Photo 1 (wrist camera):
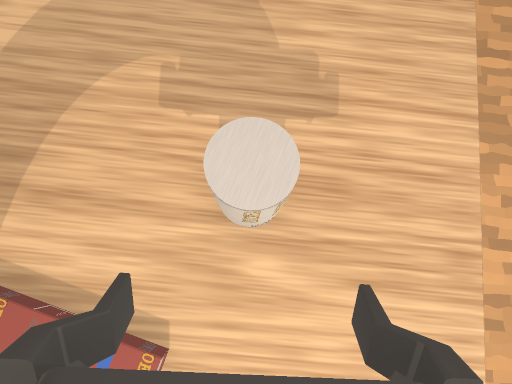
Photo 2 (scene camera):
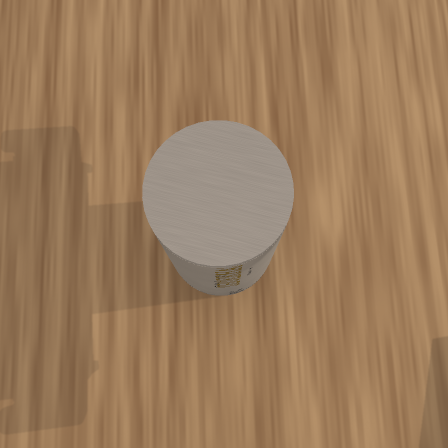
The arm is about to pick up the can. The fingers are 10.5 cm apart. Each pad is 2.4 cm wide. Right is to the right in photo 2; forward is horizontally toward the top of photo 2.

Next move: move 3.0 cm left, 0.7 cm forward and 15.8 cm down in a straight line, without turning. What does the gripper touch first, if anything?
Nothing
